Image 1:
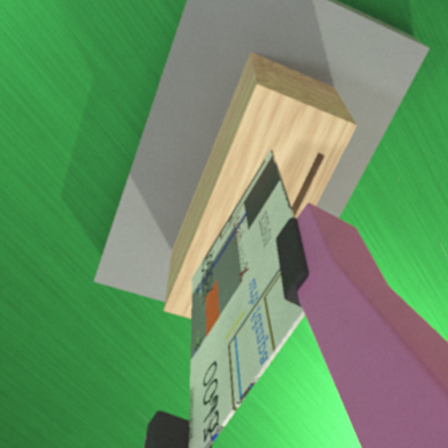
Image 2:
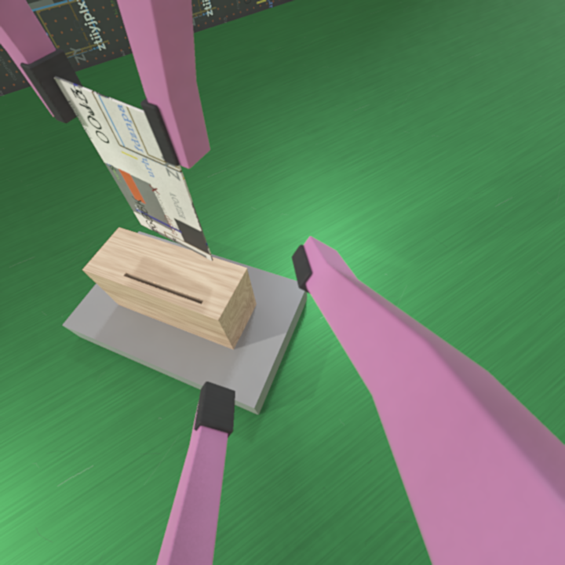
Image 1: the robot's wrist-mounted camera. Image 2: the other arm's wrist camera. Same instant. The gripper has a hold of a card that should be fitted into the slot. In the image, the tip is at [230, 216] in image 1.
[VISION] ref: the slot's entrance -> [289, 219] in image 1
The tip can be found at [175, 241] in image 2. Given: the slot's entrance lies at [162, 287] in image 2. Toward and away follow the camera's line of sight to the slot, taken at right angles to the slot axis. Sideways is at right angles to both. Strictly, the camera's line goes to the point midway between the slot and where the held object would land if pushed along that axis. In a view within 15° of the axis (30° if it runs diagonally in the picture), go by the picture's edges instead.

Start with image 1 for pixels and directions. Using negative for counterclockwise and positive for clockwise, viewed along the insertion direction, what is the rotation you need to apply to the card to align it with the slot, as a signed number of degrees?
-8.2°

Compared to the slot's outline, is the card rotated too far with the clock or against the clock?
with
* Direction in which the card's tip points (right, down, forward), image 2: [0.01, 0.50, 0.87]
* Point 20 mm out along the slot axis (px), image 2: [148, 268]
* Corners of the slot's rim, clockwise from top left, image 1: [318, 152], [325, 155], [263, 279], [257, 277]
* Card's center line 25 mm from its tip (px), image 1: [234, 251]

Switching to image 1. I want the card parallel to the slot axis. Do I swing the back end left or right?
Left

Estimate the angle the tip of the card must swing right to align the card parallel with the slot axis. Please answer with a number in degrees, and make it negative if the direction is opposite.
2.2

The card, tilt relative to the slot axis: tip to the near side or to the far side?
Far side

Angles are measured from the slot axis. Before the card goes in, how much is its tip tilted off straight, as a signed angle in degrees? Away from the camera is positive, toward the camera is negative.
+2.3°
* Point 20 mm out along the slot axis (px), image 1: [295, 246]
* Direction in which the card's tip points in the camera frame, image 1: [-0.12, -0.48, 0.87]
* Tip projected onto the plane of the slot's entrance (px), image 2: [184, 257]
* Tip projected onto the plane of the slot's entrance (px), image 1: [229, 196]
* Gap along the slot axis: 1.6 cm

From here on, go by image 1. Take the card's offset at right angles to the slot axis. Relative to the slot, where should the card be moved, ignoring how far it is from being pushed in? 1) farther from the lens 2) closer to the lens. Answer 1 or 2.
1

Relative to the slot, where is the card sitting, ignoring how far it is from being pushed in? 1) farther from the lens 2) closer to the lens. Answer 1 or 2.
2
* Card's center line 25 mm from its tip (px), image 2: [161, 212]

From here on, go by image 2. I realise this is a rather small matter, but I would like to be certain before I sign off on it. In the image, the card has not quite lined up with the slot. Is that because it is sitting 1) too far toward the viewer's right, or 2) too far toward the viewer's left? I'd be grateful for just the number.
1

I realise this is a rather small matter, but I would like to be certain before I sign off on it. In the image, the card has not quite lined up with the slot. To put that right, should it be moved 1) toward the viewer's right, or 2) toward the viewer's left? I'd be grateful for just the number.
2

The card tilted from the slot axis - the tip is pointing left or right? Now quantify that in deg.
Left, 1.0°

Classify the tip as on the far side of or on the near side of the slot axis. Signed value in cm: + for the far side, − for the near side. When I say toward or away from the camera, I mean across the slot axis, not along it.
1.3

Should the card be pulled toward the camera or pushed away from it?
pulled
